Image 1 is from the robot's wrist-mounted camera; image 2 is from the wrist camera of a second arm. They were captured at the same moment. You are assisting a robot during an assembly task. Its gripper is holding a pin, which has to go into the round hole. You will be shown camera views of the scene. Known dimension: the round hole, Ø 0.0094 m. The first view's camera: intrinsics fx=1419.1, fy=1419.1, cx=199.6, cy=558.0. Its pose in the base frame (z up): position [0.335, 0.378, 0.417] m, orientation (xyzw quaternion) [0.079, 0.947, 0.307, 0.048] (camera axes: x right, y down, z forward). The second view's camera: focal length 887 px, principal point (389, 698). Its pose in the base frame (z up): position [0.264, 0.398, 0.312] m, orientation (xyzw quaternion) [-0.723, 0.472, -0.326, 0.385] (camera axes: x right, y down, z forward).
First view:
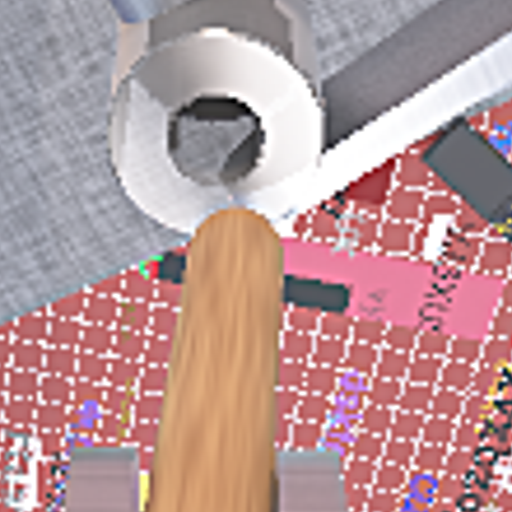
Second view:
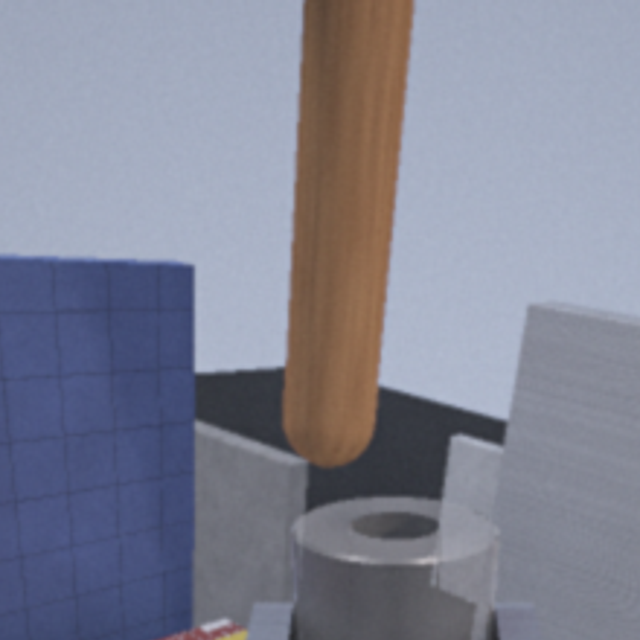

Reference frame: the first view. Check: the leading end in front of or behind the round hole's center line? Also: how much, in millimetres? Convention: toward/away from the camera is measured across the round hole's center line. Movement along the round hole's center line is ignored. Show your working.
The first view: leading end at (238, 236), round hole at (215, 141)
The second view: leading end at (325, 464), round hole at (395, 525)
Let g be the gap along the axis, d the offset away from the first view's camera, and s the offset to the right in the first view
s ≈ 2.0 mm
In the first view it looks 8.8 mm out along the axis: 0.43 g + 0.9 d - 0.01 s = 8.8
In the second view it looks 6.0 mm out along the axis: 0.95 g + 0.14 d - 0.26 s = 6.0
Solving: g = 5.8 mm, d = 7.0 mm
Final answer: 7.0 mm behind
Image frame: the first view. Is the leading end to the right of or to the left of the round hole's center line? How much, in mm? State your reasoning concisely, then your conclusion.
Leading end at (238, 236), round hole at (215, 141)
Gap along the axis ≈ 5.8 mm
Pushed straight in, it lands at (237, 208)
Its miss has a component of 20.4 px to the right
Scale that way ≈ 10.18 px/mm
Offset = 20.4 / 10.18 = 2.0 mm
Final answer: 2.0 mm right
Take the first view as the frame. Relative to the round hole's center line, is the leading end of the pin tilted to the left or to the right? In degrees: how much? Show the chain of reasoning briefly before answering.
Leading end at (238, 236)
30 mm back along its center line: (220, 394)
If it were straight, that would be at (242, 419)
The difference has a component of 21.7 px to the left
At about 12.41 px/mm, that's 21.7 / 12.41 = 1.7 mm
Its tail end leans asin(1.7 / 30) = 3° that way, so its leading end points to the right
Final answer: 3° right
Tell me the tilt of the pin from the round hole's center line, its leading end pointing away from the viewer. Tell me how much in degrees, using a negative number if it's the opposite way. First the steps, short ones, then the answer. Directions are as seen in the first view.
Leading end at (238, 236)
30 mm back along its center line: (220, 394)
If it were straight, that would be at (242, 419)
The difference has a component of 23.9 px toward the viewer
At about 10.16 px/mm, that's 23.9 / 10.16 = 2.4 mm
Its tail end leans asin(2.4 / 30) = 5° that way, so its leading end points away from the viewer
Final answer: 5
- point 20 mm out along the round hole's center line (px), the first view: (216, 244)
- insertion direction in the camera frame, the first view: [0.01, -0.66, 0.75]
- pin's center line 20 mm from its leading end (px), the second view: (341, 244)
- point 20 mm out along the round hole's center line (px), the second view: (398, 314)
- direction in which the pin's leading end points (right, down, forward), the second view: [-0.11, 0.88, 0.46]
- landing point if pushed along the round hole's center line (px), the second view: (327, 519)
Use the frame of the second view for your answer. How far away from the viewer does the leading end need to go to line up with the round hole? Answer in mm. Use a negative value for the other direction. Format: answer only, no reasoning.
-1.9
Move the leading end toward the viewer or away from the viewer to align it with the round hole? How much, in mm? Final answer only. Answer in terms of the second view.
1.9 mm toward
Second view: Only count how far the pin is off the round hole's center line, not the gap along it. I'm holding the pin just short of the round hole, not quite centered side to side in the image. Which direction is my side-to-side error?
Leftward.
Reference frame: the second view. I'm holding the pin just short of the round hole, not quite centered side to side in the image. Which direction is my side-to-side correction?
Rightward.
